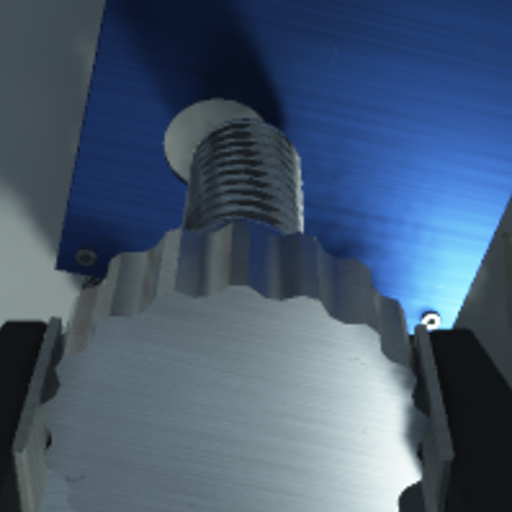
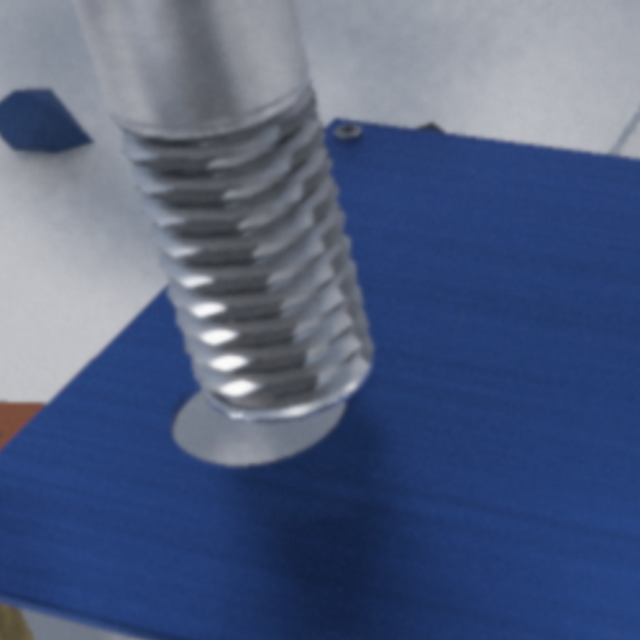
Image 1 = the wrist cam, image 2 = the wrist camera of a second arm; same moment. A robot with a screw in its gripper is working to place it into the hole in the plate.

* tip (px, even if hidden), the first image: [245, 164]
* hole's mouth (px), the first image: [218, 148]
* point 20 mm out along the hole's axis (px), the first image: [218, 208]
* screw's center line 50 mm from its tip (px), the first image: [238, 342]
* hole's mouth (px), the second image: [257, 408]
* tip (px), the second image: [288, 375]
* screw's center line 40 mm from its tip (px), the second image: [189, 12]
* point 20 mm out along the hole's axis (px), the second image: [217, 255]
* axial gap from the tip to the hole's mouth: 5 mm
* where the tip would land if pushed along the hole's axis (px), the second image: [297, 412]
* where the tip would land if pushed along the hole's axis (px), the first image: [245, 150]

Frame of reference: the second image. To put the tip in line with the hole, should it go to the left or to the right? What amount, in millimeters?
left, 4 mm

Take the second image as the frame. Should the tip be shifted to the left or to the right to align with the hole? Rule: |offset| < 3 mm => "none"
left

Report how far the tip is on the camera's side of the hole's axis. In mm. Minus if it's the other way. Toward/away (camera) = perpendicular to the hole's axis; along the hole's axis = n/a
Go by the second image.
2

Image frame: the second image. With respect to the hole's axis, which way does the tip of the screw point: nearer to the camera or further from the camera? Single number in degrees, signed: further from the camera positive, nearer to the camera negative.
-2.3

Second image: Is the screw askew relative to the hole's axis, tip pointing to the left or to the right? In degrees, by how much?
right, 1.4°

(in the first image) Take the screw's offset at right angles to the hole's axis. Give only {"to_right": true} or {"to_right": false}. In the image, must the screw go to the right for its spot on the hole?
{"to_right": false}

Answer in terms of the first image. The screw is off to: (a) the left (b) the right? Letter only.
b

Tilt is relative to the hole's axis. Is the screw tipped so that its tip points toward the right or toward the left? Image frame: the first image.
Its tip points toward the right.
